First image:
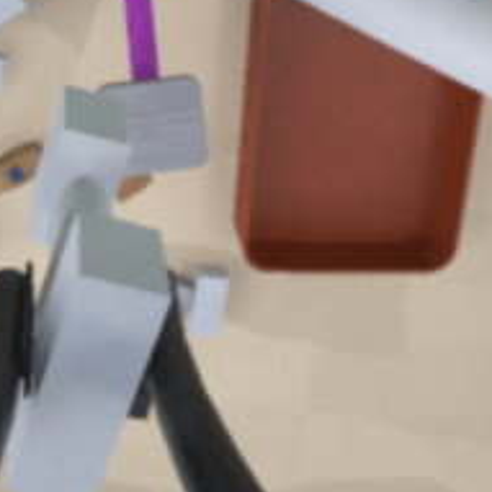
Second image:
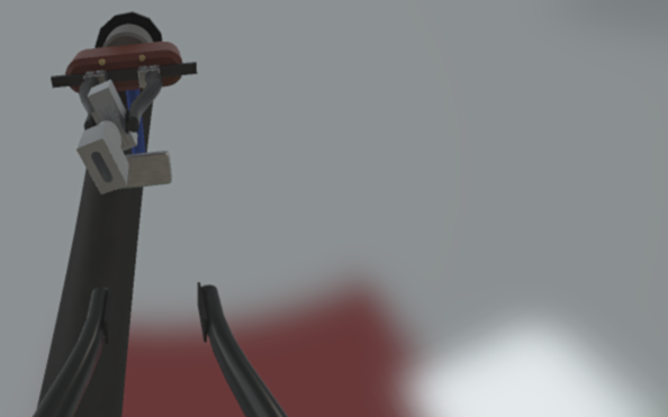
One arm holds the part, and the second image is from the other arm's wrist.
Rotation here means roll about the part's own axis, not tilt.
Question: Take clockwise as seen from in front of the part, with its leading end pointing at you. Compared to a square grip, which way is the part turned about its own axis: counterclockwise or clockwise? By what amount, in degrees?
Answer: 18 degrees counterclockwise

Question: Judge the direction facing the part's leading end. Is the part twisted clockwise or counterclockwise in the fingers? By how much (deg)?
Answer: 18 degrees counterclockwise
